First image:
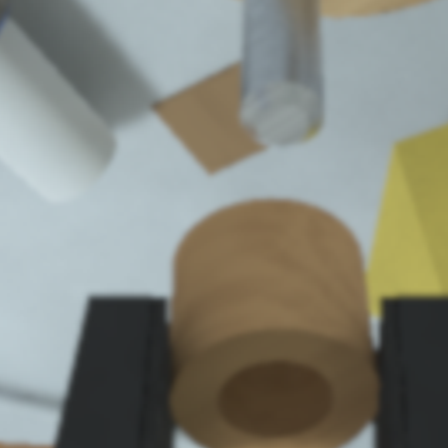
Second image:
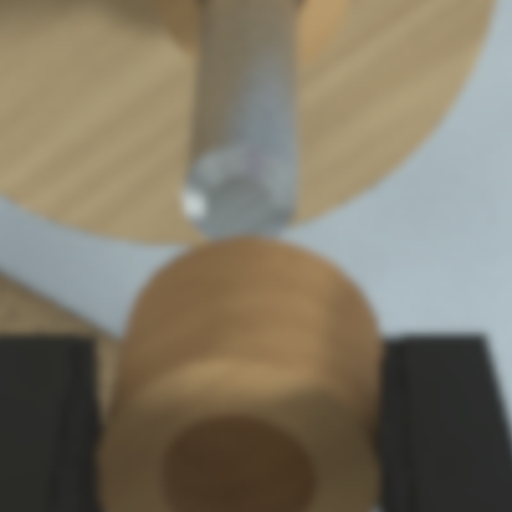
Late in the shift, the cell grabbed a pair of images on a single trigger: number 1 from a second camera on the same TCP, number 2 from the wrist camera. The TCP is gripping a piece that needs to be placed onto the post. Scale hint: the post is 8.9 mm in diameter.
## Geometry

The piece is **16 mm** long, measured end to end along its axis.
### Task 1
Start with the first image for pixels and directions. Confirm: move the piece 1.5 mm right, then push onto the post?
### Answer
No. Tilt the piece's rear end 3° left, pivoting on its leading end. Then make that move, and slide it straight on.
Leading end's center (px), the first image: (267, 267)
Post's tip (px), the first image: (282, 125)
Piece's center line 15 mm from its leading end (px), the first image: (275, 391)
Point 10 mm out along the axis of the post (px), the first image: (282, 191)
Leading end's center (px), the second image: (253, 347)
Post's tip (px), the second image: (239, 207)
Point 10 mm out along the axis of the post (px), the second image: (236, 272)
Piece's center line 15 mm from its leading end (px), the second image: (238, 472)
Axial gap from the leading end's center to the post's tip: 20.4 mm
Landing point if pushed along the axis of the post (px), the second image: (258, 208)
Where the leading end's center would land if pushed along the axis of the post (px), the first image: (268, 125)

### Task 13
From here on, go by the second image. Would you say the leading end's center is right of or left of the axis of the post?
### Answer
Right

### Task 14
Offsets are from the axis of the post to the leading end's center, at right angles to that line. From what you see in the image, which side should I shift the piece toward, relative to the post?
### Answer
The left

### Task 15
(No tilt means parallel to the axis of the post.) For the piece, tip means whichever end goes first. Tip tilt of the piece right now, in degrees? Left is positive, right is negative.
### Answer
-3°
